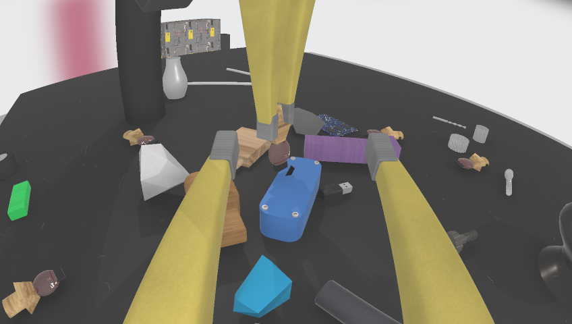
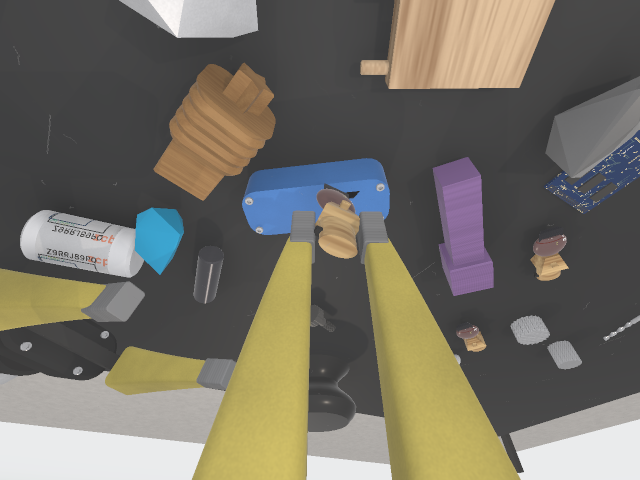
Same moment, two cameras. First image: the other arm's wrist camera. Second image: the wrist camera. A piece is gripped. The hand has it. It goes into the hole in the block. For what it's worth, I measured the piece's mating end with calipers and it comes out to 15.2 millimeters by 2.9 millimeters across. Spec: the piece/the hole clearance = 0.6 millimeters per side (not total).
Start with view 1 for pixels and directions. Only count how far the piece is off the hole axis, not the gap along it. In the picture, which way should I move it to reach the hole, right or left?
right
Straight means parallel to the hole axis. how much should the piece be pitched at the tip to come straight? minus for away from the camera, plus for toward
-2.9°
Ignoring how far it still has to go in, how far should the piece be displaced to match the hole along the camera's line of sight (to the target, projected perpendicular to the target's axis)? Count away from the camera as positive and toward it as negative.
+2.5 mm
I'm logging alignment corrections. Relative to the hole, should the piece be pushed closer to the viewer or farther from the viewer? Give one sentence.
It should be pushed farther from the viewer.
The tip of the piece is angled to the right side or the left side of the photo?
It is angled to the right side.
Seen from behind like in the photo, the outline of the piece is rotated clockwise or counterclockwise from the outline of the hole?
clockwise
